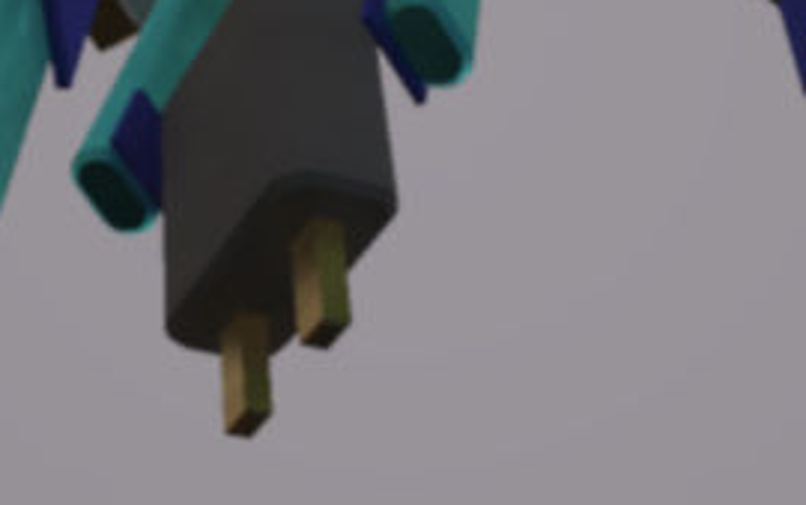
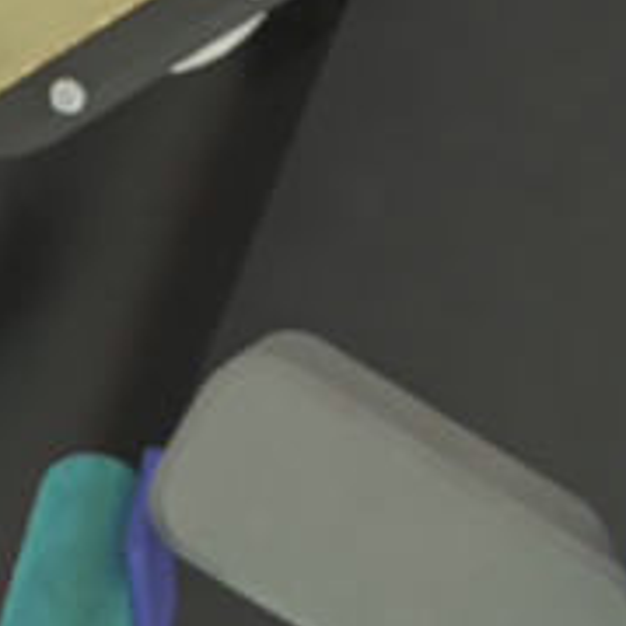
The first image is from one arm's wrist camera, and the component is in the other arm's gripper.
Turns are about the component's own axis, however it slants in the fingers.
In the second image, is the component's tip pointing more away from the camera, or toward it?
Away

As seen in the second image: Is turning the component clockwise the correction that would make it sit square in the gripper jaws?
No

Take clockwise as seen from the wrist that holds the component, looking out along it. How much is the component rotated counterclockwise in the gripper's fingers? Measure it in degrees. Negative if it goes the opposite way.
-31
